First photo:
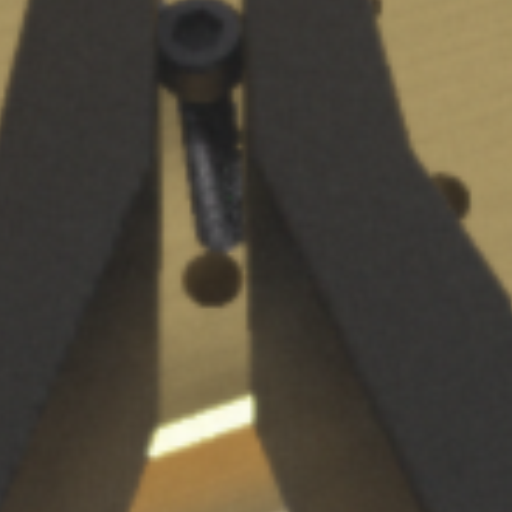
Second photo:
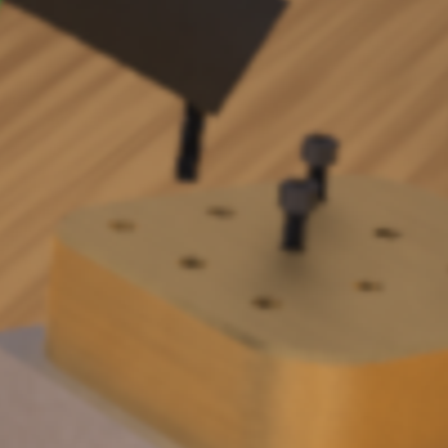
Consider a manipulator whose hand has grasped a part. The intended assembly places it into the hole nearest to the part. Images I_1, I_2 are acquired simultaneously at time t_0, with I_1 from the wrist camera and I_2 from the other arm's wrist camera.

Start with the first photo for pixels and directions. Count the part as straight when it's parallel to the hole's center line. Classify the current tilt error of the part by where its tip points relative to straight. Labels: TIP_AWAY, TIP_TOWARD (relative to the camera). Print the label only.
TIP_TOWARD
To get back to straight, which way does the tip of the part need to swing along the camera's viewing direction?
Away from the camera
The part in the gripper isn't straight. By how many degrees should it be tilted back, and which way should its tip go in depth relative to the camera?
3°, tip away from the camera
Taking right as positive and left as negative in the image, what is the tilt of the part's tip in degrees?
2°
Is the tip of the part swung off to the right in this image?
Yes.
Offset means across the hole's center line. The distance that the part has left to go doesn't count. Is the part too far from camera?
No
